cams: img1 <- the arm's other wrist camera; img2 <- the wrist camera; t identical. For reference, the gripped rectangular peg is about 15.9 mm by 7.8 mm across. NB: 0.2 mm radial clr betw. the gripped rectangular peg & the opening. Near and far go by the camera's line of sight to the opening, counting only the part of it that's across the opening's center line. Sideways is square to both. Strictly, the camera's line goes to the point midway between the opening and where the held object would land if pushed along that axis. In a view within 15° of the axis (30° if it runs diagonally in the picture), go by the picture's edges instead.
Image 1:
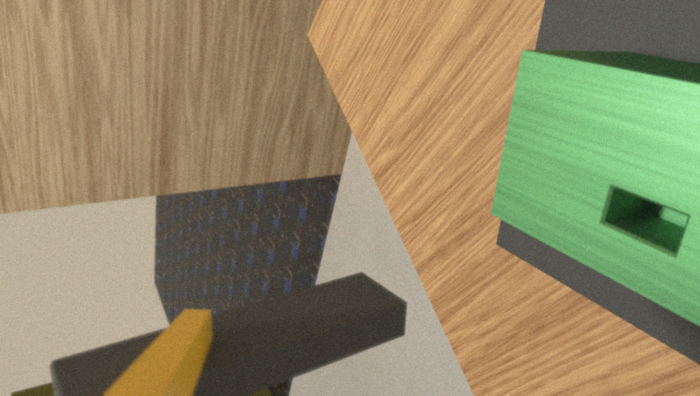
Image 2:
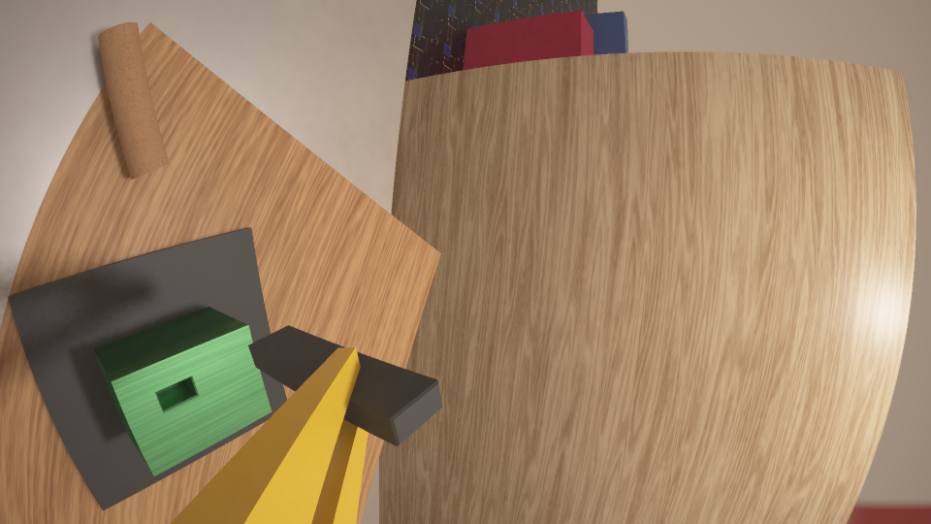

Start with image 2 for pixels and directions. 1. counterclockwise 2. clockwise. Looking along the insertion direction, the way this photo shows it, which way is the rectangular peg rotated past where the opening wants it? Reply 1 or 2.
1
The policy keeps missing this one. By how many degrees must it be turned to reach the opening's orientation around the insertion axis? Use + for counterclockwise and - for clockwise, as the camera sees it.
-4°
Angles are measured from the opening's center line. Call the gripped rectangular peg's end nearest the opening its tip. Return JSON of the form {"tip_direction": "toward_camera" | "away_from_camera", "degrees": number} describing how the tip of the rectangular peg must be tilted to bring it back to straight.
{"tip_direction": "toward_camera", "degrees": 3}
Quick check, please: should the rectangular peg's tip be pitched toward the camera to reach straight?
Yes
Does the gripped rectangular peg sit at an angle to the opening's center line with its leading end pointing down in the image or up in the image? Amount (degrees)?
2° up
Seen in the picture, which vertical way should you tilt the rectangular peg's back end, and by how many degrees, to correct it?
Up, 2°
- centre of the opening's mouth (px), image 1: (641, 219)
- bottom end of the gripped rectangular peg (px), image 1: (384, 301)
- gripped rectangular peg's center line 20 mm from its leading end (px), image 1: (304, 328)
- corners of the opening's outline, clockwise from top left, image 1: (612, 187), (686, 216), (673, 254), (602, 221)
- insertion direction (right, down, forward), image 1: [0.85, -0.12, 0.51]
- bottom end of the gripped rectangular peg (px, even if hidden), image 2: (271, 345)
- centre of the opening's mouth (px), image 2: (177, 394)
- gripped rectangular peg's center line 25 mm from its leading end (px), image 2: (314, 367)
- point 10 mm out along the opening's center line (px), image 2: (186, 403)
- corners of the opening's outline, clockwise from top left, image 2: (157, 393), (191, 377), (197, 395), (164, 411)
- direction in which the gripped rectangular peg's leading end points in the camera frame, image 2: [-0.82, -0.09, 0.57]
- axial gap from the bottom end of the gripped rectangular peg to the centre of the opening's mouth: 44.2 mm
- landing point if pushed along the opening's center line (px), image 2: (215, 318)
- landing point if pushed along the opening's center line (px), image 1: (525, 264)
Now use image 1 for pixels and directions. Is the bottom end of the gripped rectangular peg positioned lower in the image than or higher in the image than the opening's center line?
lower
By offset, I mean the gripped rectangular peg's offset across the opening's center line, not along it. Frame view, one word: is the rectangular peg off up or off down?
down
